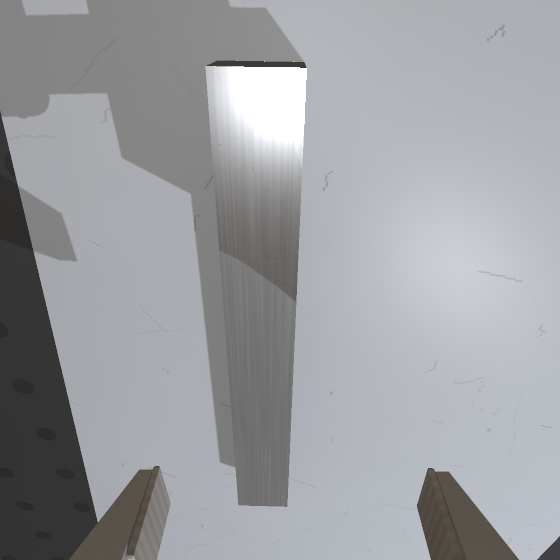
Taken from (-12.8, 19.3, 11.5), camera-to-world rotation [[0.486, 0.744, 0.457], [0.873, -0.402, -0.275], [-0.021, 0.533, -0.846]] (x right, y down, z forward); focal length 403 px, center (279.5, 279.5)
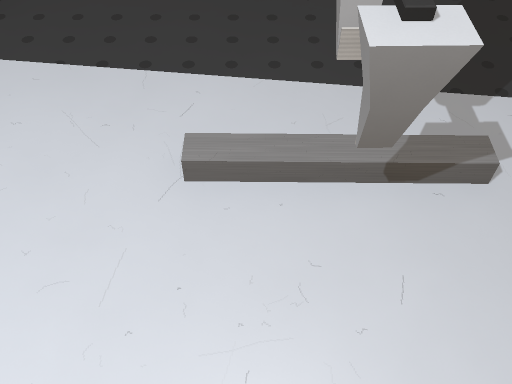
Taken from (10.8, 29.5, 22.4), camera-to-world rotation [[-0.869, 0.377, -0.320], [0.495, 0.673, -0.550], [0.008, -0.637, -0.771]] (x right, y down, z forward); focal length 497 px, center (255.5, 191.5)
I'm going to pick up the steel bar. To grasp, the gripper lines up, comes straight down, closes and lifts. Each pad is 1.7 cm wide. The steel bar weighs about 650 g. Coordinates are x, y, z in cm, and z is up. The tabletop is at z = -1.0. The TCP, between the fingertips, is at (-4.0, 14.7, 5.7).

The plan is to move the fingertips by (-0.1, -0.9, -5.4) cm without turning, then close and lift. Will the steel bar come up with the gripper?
Yes

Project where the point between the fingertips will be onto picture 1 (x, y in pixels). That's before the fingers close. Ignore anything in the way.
(269, 350)

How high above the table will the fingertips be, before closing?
1.3 cm
